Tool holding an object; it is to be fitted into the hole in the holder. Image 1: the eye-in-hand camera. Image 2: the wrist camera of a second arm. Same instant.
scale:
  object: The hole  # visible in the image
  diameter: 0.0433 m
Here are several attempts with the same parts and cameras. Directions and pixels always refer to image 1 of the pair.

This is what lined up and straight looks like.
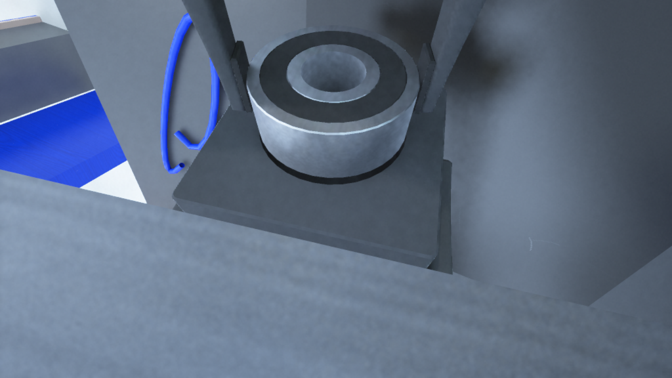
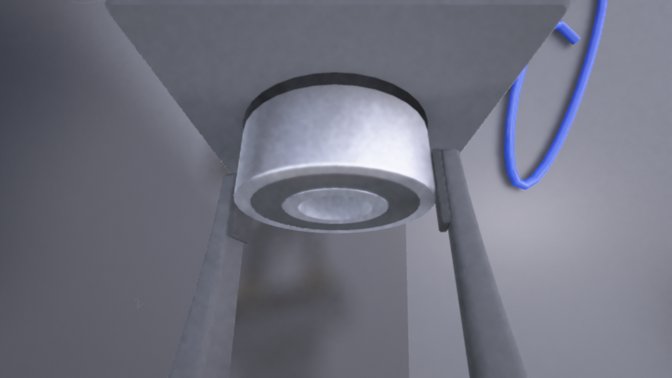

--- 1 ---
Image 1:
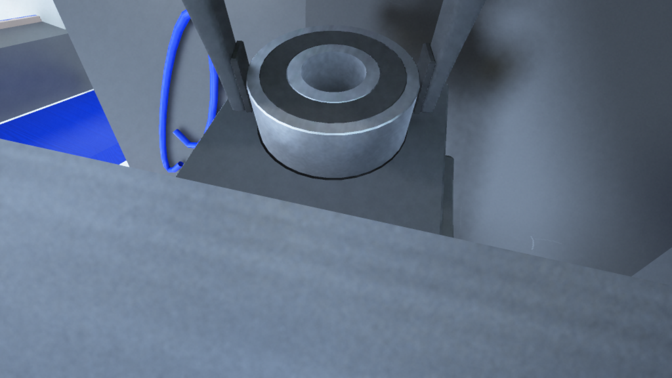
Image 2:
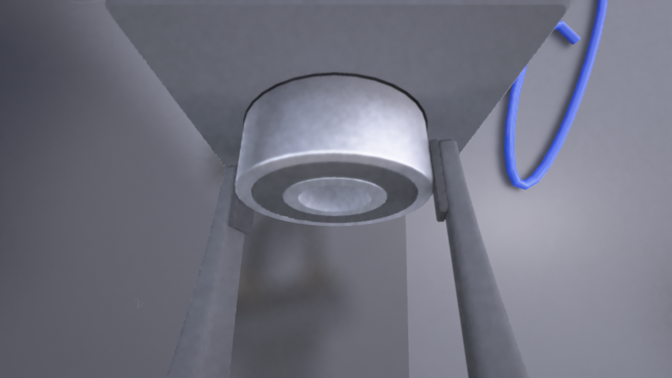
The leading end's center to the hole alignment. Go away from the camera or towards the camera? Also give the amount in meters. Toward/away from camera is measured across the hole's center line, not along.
towards, 0.0002 m

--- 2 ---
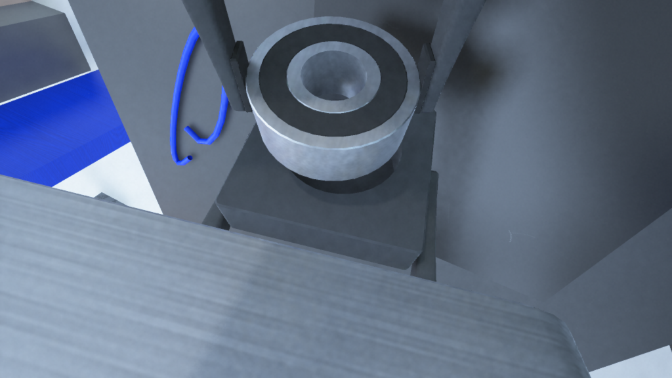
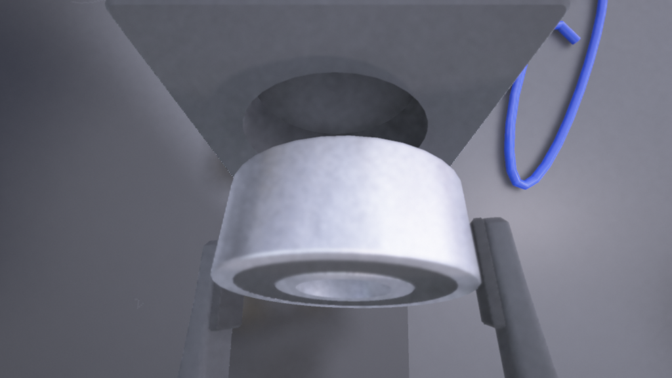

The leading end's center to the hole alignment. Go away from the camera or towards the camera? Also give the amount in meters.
away, 0.0069 m
